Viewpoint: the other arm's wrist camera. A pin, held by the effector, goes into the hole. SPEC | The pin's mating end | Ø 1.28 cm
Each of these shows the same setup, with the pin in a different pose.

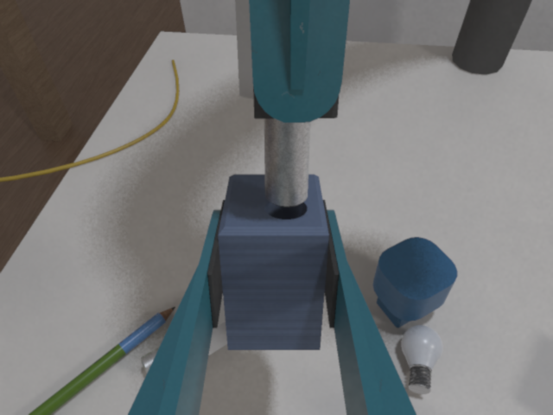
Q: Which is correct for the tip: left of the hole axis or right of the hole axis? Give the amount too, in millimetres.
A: 0.0 mm

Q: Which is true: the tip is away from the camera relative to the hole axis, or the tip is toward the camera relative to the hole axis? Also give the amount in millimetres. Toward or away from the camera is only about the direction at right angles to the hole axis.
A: 0.0 mm

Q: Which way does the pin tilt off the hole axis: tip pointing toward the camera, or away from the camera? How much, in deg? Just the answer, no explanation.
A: 0°

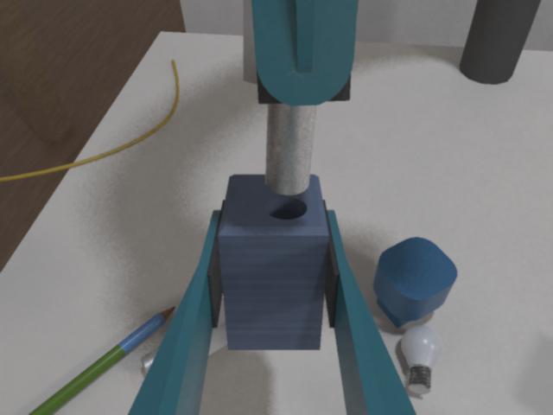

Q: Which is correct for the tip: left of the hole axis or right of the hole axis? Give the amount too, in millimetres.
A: right, 0.1 mm

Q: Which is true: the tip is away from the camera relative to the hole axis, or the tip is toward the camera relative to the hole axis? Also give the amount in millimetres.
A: toward, 1.6 mm

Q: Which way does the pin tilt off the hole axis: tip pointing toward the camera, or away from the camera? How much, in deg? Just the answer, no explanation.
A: away, 5°
